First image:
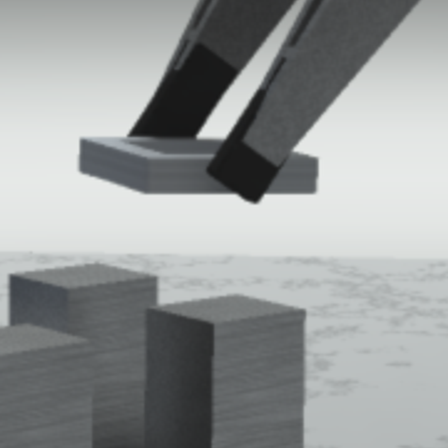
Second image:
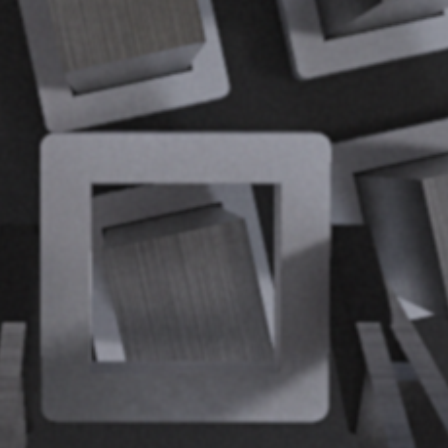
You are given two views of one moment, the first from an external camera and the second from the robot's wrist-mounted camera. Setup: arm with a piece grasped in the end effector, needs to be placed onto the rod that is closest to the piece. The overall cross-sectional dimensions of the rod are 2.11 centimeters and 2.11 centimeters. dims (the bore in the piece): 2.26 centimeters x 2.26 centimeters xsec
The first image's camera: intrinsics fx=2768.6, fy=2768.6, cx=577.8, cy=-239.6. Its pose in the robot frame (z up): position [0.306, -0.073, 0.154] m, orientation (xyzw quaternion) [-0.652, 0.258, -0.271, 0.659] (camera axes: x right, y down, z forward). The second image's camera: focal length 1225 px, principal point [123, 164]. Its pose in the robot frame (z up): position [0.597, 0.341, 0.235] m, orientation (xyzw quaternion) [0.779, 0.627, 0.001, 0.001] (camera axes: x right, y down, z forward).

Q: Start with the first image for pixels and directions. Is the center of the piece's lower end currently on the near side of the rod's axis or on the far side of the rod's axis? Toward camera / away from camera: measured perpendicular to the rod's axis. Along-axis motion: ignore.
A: Near side

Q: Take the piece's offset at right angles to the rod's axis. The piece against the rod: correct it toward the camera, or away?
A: away

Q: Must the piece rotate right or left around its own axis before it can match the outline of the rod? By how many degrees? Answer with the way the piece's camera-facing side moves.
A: 12° right

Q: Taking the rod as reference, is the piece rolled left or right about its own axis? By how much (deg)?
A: 12° left

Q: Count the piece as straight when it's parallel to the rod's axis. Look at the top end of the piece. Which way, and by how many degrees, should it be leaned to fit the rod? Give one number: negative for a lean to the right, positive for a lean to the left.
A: +3°

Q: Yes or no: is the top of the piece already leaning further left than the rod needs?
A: no

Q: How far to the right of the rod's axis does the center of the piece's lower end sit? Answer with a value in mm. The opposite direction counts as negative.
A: -5.8

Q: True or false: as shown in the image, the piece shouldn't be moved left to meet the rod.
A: True

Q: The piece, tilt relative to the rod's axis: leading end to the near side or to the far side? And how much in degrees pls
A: 1° to the near side

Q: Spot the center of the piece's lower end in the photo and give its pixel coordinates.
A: [196, 182]

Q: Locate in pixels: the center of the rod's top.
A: [225, 308]

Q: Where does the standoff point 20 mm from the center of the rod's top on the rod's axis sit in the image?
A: [227, 200]

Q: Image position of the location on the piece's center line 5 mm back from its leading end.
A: [198, 155]

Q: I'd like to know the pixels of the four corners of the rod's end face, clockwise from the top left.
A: [146, 306], [237, 294], [305, 309], [213, 323]

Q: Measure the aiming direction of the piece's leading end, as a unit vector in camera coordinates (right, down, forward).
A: [-0.06, 1.00, -0.05]

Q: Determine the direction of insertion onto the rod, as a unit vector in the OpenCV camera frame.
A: [-0.01, 1.00, -0.02]

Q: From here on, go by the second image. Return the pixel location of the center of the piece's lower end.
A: [182, 270]

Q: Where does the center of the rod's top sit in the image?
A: [189, 306]

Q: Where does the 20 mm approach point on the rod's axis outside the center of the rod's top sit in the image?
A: [197, 325]

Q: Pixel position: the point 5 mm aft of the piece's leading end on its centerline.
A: [184, 276]

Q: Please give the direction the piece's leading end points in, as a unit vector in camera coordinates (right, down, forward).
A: [0.00, -0.06, 1.00]

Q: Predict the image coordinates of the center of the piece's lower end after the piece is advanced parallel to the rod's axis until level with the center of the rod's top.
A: [174, 255]

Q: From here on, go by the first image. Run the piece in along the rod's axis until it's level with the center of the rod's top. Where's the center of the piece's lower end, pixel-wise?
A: [194, 313]
